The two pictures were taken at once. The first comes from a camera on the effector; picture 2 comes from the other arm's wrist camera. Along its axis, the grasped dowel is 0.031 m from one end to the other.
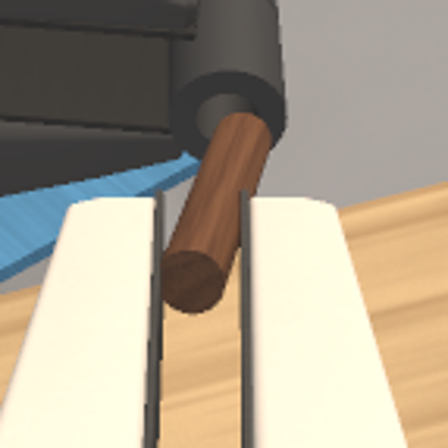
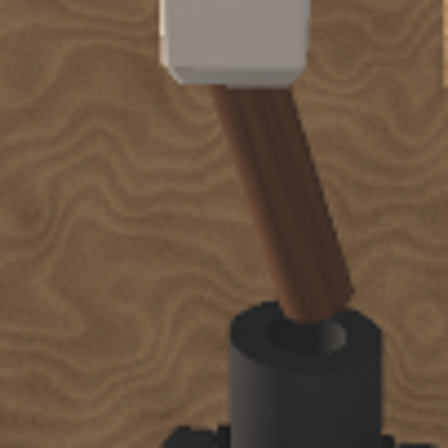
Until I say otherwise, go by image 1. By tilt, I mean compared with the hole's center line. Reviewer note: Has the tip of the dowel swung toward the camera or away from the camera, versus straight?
The tip has swung 17° away from the camera.

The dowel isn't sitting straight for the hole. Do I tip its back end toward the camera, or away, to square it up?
Away

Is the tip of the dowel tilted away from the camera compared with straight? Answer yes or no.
yes

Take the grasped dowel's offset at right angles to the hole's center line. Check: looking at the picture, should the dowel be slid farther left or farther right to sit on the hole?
Farther left

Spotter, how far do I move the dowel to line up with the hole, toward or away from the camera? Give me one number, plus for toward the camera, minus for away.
+0.9 mm

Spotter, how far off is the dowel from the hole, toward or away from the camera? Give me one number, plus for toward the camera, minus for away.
-0.9 mm

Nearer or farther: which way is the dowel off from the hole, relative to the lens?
Farther

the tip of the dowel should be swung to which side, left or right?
left
